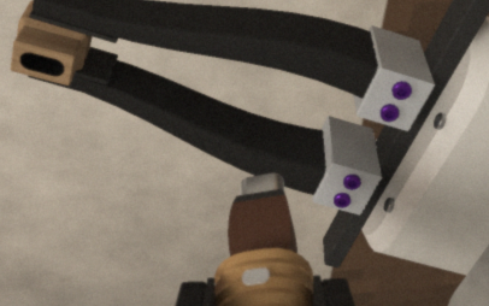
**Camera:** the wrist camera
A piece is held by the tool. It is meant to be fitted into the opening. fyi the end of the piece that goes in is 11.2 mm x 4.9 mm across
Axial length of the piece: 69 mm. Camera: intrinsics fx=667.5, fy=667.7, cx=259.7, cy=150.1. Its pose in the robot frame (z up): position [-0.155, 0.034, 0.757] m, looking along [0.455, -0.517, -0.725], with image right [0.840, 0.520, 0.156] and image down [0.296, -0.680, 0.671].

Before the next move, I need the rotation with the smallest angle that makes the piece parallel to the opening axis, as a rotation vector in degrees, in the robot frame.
[0, 0, 0]

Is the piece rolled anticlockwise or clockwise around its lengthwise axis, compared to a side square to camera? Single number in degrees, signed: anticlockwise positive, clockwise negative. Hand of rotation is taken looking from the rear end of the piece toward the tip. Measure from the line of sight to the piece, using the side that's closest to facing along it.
10

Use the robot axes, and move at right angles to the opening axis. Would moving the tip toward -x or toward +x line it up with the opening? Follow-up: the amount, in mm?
58.5 mm -x

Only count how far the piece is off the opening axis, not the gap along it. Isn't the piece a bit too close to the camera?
No

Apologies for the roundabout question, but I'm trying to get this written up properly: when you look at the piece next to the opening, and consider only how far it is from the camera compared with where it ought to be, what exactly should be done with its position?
Move it closer to the camera

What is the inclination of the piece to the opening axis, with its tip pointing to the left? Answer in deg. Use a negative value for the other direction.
0

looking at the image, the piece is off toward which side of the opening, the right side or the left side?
the right side

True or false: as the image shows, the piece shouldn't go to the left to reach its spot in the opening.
False

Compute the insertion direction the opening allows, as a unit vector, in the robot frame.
[0.16, 0.00, -0.99]

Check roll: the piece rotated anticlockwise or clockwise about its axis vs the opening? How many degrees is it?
30 degrees anticlockwise

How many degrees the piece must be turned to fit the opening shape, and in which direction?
30° clockwise

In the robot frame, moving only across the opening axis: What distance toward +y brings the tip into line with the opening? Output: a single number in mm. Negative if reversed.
-15.3

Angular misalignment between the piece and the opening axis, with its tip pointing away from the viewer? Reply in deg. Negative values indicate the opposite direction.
0

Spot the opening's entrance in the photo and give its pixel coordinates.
(42, 64)

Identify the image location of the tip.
(261, 182)

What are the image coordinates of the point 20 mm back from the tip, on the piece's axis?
(263, 238)

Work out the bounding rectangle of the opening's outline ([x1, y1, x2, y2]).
[19, 52, 64, 76]

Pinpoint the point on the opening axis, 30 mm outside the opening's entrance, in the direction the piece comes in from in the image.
(11, 130)

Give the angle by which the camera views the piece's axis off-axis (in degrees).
40

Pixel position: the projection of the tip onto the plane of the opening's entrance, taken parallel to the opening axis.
(259, 116)
